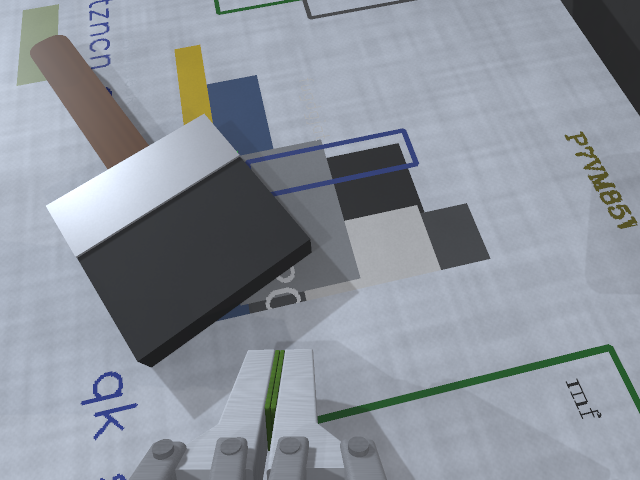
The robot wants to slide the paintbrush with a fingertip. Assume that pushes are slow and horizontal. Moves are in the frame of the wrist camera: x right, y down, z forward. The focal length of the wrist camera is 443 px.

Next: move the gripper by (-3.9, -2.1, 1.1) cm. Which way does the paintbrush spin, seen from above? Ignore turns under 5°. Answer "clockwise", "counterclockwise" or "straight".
clockwise

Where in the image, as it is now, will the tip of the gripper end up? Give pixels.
(170, 299)

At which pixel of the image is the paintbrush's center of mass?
(149, 187)

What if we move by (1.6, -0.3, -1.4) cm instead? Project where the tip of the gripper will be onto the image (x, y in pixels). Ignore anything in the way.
(333, 371)

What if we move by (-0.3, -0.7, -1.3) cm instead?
(266, 358)

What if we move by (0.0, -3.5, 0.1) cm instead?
(281, 258)

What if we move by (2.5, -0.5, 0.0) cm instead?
(359, 352)
